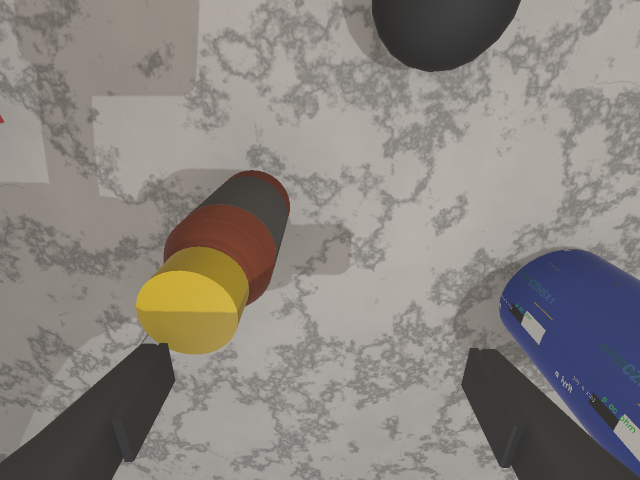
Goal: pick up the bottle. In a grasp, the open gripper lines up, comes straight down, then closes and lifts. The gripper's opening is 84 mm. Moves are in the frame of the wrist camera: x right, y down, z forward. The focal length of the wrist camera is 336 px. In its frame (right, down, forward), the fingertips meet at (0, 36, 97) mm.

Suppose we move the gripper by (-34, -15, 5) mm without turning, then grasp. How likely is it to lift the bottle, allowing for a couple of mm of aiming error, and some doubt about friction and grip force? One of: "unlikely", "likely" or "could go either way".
likely

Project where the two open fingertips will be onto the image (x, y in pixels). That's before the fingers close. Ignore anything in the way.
(67, 305) and (344, 310)

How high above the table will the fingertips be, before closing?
92 mm
